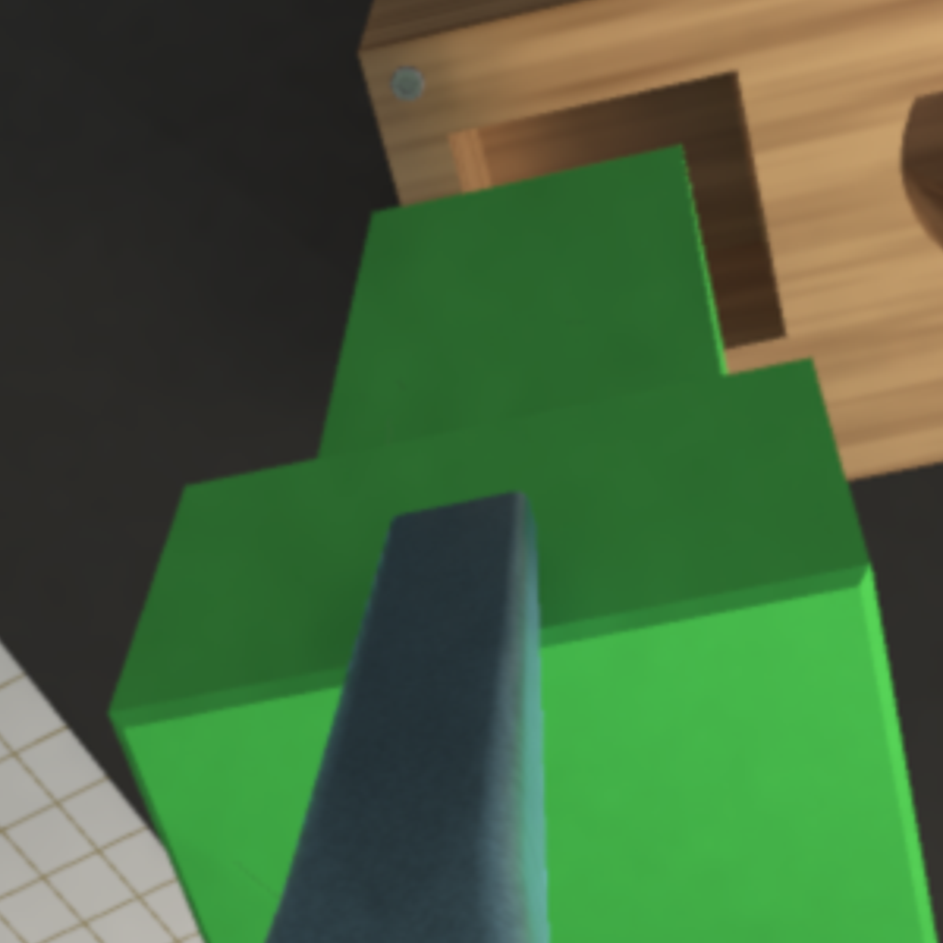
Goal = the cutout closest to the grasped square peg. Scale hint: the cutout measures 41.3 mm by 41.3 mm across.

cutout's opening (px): x=621, y=238
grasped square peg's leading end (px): x=560, y=321
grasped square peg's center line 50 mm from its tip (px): x=562, y=501
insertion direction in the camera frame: [0.00, -0.49, 0.87]
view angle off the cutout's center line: 21°
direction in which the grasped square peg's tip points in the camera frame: [0.00, -0.49, 0.87]
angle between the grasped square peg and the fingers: 0°
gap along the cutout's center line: 26.9 mm
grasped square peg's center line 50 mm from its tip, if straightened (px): x=562, y=502
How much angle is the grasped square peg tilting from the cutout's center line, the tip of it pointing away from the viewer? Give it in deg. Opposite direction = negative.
0
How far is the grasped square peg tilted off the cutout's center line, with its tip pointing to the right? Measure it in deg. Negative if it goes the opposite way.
0
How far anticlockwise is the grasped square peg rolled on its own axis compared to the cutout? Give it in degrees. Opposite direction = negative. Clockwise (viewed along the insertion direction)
0
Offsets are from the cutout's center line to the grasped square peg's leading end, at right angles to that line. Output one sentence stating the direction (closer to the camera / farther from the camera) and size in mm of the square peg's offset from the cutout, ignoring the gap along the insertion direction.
The square peg is 0.8 mm farther from the camera.
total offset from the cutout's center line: 9.0 mm
